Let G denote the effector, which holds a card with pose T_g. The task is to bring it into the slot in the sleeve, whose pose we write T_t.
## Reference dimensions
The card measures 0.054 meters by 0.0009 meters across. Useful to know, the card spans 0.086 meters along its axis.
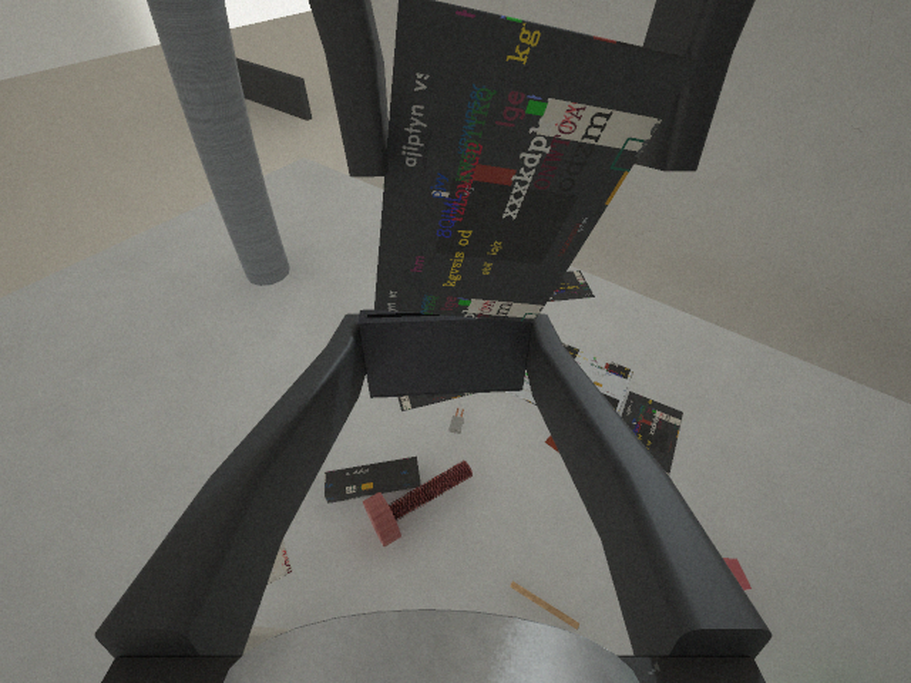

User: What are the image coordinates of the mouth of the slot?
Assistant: [446, 313]
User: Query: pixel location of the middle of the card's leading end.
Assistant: [456, 315]
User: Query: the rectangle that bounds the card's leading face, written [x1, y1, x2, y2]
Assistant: [378, 307, 530, 322]
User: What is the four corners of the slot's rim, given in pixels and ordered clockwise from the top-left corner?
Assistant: [367, 314], [522, 308], [523, 312], [367, 318]
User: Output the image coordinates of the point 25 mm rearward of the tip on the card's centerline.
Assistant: [474, 265]
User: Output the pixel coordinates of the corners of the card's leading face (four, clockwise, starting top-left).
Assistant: [378, 307], [529, 320], [530, 322], [378, 310]
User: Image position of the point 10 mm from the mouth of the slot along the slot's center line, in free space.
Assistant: [445, 289]
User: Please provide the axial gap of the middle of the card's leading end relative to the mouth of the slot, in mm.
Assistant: 5.1
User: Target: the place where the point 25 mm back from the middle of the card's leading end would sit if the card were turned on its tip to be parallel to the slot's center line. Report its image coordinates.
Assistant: [457, 247]
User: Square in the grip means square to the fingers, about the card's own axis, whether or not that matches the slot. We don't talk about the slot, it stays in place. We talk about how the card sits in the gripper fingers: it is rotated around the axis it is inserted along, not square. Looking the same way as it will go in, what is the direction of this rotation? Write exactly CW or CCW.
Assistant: CW
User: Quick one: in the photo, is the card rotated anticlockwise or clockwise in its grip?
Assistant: It's rotated clockwise in its grip.
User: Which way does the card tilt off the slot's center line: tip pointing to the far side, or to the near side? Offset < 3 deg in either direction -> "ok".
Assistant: far side
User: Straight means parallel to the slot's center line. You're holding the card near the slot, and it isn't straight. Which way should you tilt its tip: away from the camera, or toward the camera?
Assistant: toward
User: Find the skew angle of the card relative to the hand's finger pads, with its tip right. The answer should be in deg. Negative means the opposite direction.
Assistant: -10
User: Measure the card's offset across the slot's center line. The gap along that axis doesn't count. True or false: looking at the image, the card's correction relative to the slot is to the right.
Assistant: False
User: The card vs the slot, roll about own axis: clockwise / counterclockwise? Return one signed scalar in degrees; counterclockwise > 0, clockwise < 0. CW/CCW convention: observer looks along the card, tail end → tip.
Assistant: 0
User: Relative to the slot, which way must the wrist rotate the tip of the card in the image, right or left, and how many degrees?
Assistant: Right, 11 degrees
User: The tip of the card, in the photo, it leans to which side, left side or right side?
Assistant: left
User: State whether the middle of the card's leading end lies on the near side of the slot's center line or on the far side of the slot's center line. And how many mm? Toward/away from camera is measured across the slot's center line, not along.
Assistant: 8.3 mm to the near side
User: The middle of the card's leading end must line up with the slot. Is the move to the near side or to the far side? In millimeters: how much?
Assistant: 8.3 mm to the far side
